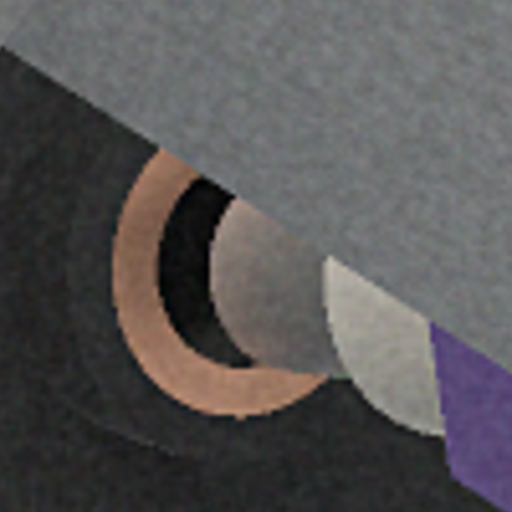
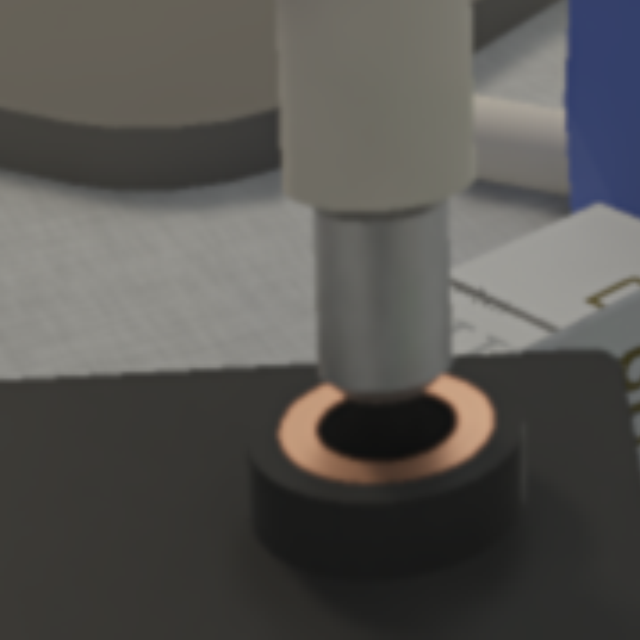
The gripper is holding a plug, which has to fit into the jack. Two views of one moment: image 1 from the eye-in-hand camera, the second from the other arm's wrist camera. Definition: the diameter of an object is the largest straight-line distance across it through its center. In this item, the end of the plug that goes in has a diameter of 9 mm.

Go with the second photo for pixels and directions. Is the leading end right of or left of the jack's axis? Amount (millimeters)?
0.1 mm left

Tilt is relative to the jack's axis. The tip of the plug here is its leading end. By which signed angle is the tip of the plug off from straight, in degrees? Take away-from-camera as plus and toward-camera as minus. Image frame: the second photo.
-6°

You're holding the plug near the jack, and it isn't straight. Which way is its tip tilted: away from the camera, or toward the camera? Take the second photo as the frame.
toward
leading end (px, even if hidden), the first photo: [283, 269]
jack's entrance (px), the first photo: [249, 261]
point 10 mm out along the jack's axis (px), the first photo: [374, 294]
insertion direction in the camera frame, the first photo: [-0.61, -0.22, 0.76]
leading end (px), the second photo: [386, 383]
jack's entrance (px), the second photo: [387, 424]
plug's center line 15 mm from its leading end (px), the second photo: [379, 166]
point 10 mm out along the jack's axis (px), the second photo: [385, 287]
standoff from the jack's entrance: 3.0 mm
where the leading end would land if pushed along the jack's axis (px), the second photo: [386, 423]
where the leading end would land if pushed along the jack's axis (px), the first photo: [248, 259]

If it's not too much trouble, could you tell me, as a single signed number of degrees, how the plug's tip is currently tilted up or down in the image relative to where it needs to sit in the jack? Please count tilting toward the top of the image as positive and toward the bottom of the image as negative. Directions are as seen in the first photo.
-5°

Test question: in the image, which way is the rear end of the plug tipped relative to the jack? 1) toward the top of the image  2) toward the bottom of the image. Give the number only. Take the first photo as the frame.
1
